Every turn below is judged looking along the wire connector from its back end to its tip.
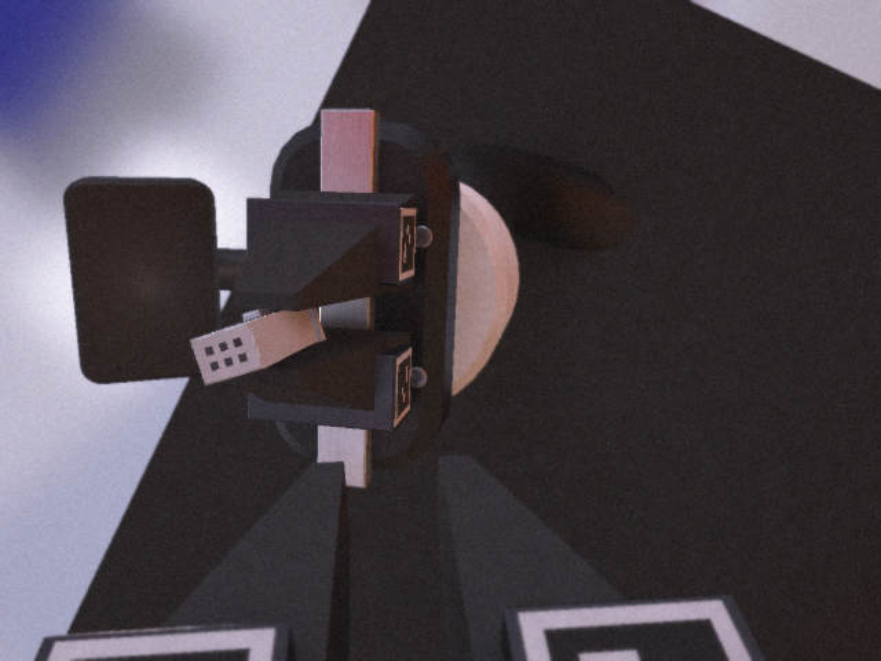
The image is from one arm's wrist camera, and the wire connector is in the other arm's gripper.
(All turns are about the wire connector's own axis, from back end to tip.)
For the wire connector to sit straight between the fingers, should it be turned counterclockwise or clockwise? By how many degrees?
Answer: Counterclockwise, 20 deg
